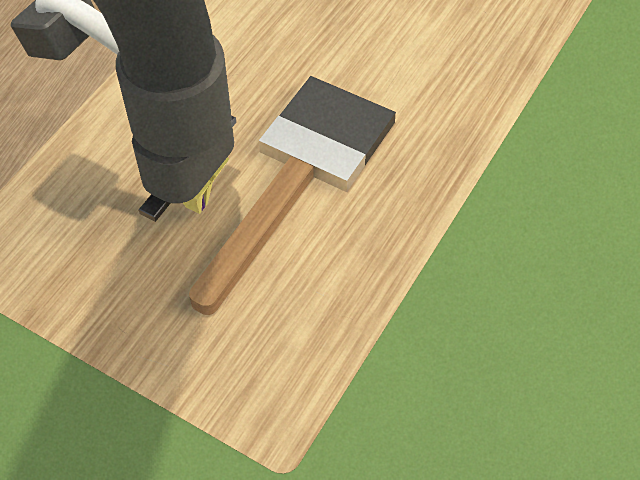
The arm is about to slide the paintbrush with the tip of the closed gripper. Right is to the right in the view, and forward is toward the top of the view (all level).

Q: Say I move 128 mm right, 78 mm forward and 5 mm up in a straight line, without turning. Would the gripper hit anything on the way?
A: Yes
